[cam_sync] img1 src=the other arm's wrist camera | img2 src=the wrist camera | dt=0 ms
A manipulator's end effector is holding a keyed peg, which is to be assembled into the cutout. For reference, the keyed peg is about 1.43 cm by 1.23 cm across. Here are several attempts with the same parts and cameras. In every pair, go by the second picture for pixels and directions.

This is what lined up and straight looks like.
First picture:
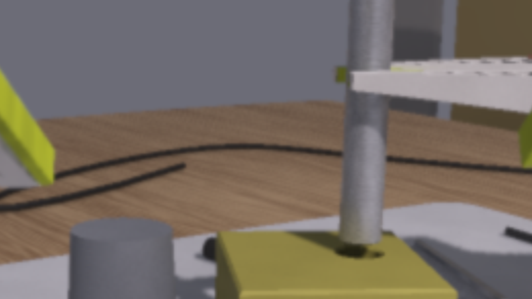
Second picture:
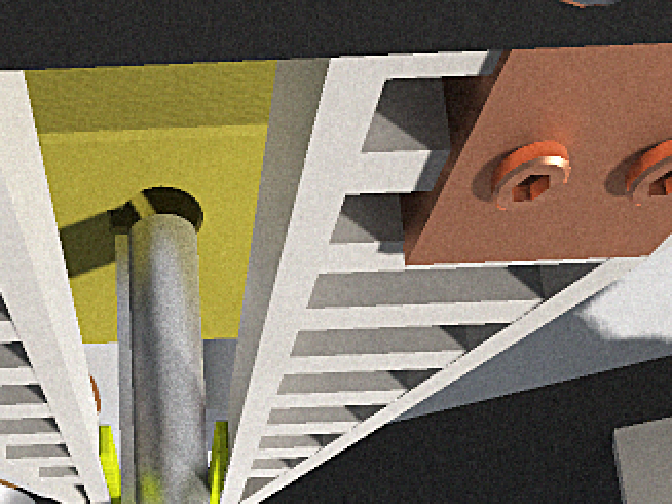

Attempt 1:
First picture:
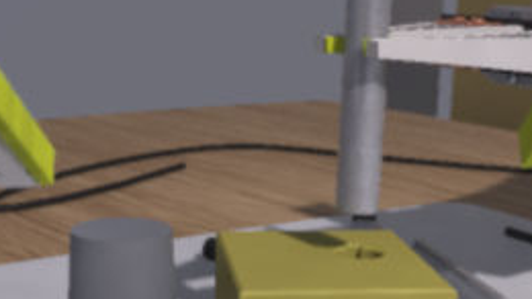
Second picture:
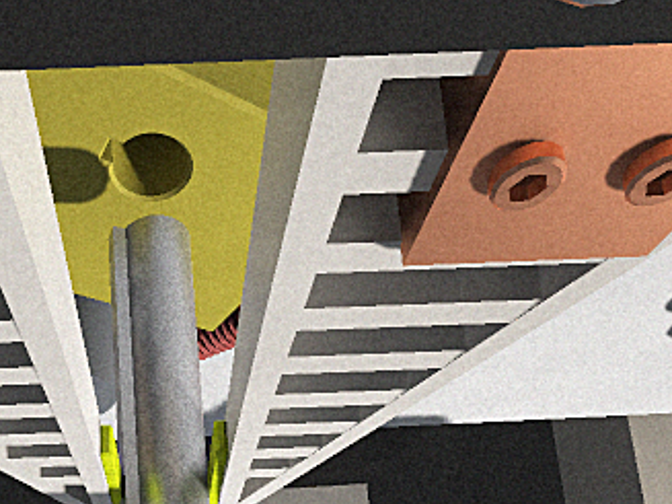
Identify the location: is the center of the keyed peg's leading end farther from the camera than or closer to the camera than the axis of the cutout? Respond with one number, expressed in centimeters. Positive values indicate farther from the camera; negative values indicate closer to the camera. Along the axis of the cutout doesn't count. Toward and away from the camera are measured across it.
0.2

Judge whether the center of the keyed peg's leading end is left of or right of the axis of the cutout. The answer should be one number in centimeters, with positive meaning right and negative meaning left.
0.0
